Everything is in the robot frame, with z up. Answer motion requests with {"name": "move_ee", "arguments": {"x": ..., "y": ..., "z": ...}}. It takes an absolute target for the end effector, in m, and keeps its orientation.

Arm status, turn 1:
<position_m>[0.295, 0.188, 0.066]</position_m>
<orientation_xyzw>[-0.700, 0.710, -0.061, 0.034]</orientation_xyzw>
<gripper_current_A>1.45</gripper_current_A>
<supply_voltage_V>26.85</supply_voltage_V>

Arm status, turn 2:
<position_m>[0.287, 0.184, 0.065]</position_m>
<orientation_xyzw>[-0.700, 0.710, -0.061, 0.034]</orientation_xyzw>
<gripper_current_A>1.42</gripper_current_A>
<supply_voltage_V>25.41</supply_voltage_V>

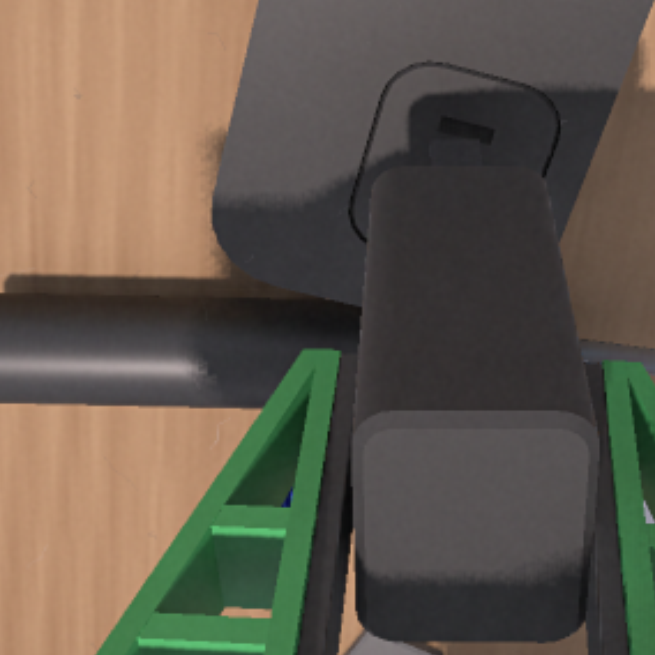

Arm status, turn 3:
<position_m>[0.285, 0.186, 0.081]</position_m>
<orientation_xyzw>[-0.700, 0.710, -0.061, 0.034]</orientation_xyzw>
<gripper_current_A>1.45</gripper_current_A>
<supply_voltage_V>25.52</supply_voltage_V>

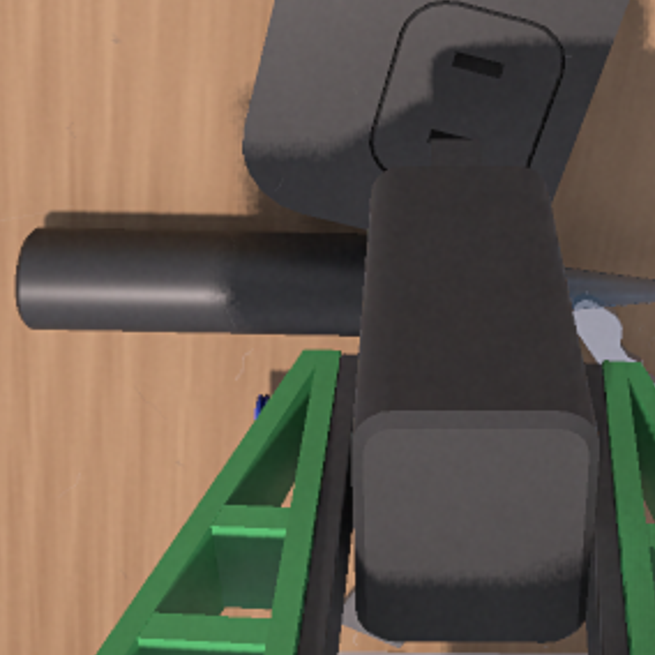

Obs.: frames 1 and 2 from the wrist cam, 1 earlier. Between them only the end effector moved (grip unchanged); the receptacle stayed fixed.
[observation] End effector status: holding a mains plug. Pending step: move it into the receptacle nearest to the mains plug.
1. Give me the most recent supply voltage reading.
25.52 V
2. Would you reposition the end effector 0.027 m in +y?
{"name": "move_ee", "arguments": {"x": 0.285, "y": 0.213, "z": 0.081}}
